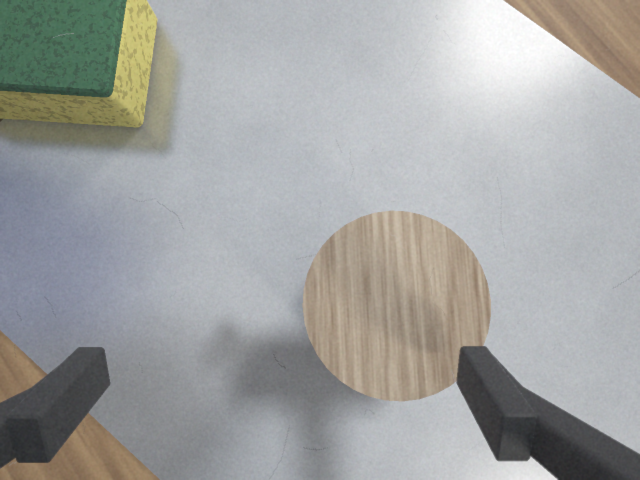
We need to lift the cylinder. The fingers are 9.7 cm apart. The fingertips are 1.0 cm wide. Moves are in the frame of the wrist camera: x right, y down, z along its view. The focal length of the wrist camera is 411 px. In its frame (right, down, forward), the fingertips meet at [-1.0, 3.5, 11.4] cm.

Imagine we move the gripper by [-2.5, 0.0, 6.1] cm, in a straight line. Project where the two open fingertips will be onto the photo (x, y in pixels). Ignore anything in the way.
[123, 321] and [351, 321]

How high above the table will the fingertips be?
2.1 cm

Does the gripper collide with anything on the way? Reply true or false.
true

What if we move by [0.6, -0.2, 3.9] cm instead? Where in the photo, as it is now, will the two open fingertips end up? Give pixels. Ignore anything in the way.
[178, 327] and [439, 327]

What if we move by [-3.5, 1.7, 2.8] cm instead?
[47, 392] and [329, 391]

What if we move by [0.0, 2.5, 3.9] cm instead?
[162, 400] and [422, 399]

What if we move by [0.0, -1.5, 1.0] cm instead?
[126, 305] and [445, 304]

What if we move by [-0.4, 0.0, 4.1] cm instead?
[154, 332] and [410, 331]
